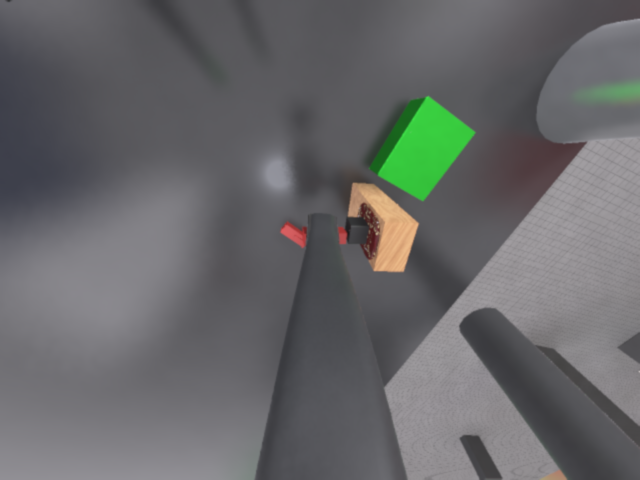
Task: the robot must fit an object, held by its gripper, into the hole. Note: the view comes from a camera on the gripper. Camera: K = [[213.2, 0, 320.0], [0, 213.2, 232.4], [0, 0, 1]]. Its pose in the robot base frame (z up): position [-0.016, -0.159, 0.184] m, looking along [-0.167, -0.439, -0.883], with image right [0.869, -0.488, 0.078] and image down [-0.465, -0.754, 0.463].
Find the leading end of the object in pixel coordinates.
(344, 235)
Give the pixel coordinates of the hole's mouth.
(347, 229)
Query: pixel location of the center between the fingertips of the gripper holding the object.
(320, 231)
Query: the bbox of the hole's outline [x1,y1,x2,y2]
[345, 221, 349, 238]
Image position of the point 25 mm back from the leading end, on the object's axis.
(306, 235)
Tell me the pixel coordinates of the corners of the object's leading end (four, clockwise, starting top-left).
(343, 226), (347, 233), (345, 243), (341, 236)
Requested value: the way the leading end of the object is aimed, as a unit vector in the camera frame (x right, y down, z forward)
[0.98, -0.01, 0.18]
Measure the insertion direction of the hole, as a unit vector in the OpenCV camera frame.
[0.99, 0.03, 0.10]
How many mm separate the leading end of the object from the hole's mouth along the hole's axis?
3 mm
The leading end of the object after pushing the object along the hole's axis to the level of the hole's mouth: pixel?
(348, 235)
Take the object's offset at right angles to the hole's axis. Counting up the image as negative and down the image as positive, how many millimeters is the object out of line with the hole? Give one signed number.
+4 mm
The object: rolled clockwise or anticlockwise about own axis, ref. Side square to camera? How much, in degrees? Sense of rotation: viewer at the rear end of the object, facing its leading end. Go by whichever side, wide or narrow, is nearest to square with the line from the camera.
Unclear from this view: somewhere between 45.0° clockwise and 14.0° clockwise. I'd look again from closer, or from another side.
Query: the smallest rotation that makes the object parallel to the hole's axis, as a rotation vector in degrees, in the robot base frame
[-3, -4, 0]
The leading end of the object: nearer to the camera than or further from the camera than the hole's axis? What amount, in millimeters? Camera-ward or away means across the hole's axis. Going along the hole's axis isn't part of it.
Can't tell exactly from this view: somewhere between 11 mm nearer and 2 mm further. A closer look or another angle would help.
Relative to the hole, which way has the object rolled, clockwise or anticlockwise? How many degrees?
Unclear from this view: somewhere between 11.0° clockwise and 20.0° anticlockwise. I'd look again from closer, or from another side.
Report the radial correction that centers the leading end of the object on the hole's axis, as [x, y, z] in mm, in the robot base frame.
[0.9, 1.4, -4.7]
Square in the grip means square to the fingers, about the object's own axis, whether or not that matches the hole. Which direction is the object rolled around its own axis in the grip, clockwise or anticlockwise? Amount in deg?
Can't tell exactly from this view: somewhere between 8.0° clockwise and 24.0° anticlockwise. I'd look again from closer, or from another side.
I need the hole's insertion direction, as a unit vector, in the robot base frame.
[0.83, -0.55, 0.00]
